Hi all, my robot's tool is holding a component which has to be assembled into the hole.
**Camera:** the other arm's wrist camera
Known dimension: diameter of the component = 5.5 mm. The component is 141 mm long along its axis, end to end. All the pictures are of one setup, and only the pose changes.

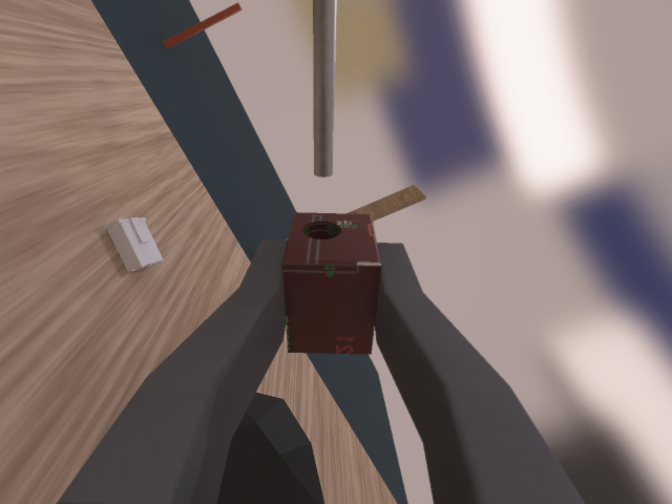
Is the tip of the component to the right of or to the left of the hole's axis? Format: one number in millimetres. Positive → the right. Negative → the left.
+0.2
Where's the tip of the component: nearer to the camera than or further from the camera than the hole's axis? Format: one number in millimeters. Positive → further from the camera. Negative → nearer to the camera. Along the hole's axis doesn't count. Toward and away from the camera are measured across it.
-1.8
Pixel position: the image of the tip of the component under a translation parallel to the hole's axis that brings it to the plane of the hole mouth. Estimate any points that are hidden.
[322, 232]
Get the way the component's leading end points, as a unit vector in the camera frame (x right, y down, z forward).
[-0.03, 0.86, 0.52]

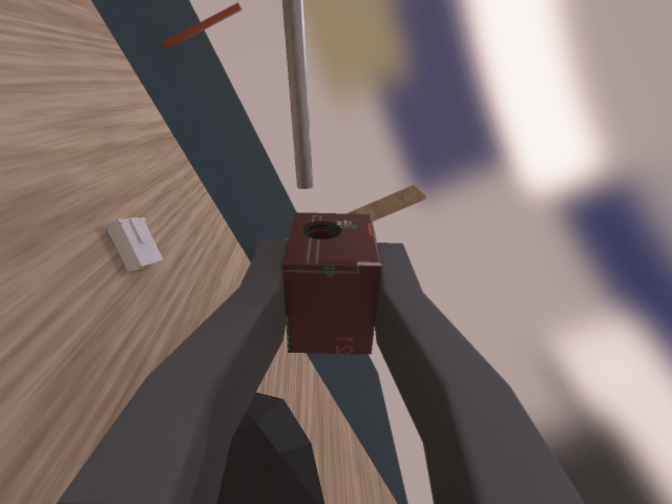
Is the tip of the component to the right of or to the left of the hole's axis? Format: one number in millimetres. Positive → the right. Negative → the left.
-5.6
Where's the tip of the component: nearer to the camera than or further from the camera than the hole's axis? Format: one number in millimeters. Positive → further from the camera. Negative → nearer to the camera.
+12.2
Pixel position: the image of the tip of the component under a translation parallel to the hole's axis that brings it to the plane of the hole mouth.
[305, 214]
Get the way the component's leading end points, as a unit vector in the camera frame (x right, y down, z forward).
[0.02, 0.87, 0.48]

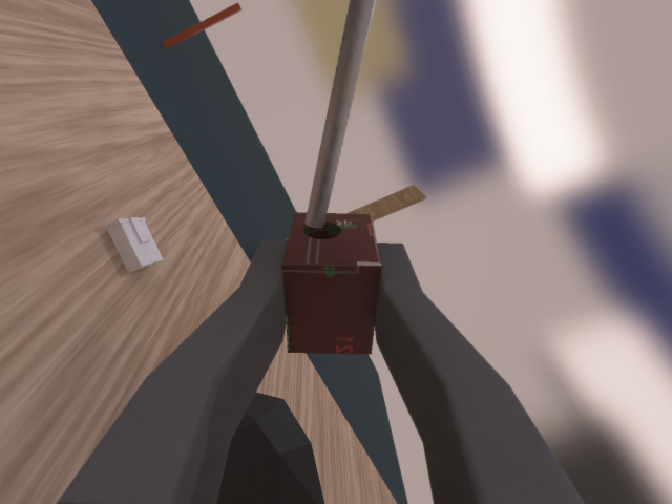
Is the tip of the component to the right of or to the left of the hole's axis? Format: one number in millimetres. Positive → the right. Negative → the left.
-2.3
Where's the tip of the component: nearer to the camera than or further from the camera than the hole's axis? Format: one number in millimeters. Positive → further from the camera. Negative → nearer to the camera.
-11.5
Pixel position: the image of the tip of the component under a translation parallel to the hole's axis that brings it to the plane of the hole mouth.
[314, 247]
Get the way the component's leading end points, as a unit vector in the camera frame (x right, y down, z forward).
[-0.22, 0.86, 0.47]

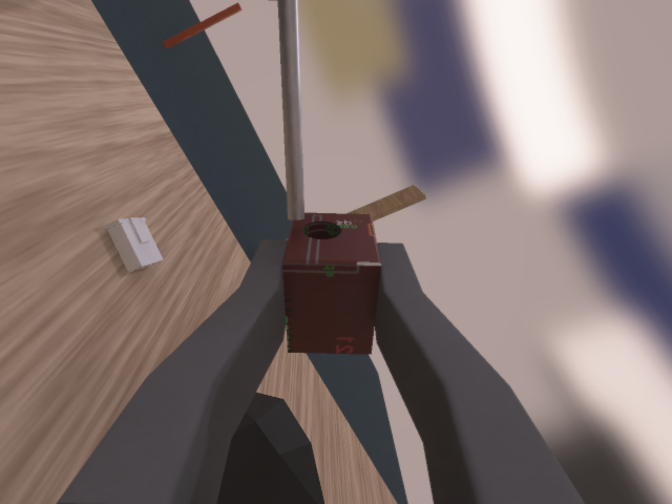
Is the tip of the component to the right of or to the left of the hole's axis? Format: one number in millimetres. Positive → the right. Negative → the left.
-8.4
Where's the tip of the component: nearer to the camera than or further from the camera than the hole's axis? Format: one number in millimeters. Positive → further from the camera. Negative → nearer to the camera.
+1.2
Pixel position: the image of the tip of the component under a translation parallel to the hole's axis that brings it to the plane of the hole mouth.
[296, 228]
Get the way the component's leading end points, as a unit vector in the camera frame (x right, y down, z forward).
[0.01, 0.97, 0.24]

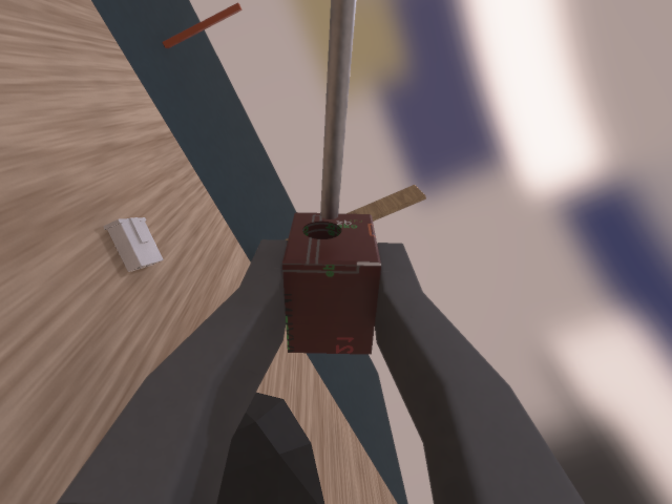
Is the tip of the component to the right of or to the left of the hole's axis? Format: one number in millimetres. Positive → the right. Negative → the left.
+2.2
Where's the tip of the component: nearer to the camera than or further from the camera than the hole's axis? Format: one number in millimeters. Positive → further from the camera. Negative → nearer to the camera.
-3.6
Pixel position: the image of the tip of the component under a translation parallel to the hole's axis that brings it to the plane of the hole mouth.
[328, 235]
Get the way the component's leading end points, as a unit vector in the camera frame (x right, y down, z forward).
[-0.07, 0.80, 0.60]

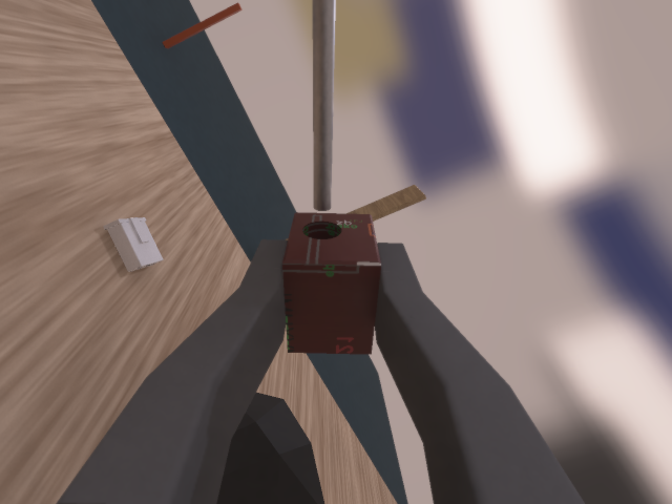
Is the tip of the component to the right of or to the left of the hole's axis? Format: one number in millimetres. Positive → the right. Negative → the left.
0.0
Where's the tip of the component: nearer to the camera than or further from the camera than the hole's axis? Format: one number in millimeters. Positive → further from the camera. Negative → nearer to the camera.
0.0
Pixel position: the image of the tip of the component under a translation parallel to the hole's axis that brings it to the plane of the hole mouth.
[322, 229]
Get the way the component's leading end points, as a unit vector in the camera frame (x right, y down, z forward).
[-0.03, 0.86, 0.52]

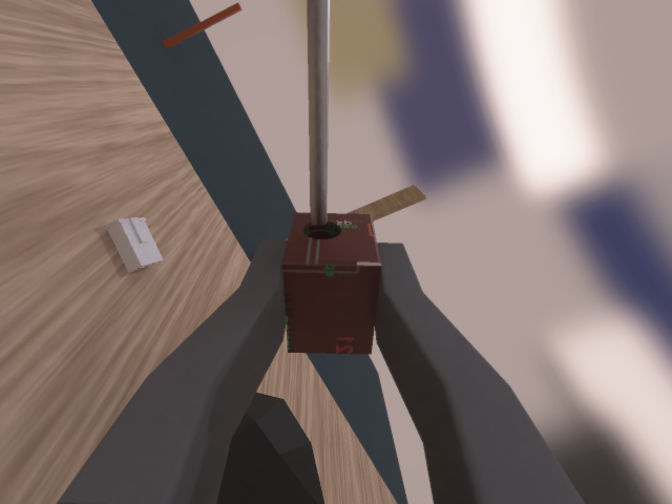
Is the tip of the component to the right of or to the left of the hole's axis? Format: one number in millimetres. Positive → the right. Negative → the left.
-1.2
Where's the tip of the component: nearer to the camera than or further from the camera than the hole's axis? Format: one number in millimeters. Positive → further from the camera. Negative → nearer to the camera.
+2.2
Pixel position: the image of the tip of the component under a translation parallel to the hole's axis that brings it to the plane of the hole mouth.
[318, 226]
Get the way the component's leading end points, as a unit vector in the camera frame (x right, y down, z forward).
[-0.02, 0.86, 0.51]

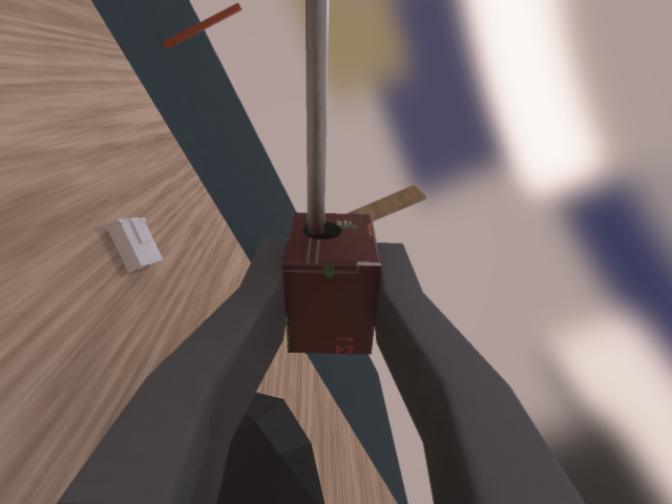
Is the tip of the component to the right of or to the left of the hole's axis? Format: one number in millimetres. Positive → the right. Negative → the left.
-2.0
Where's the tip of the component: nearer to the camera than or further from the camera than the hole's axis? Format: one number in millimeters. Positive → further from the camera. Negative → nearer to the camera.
-1.2
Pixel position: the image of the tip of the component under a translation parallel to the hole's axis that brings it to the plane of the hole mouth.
[316, 231]
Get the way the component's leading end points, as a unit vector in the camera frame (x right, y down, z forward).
[-0.03, 0.86, 0.51]
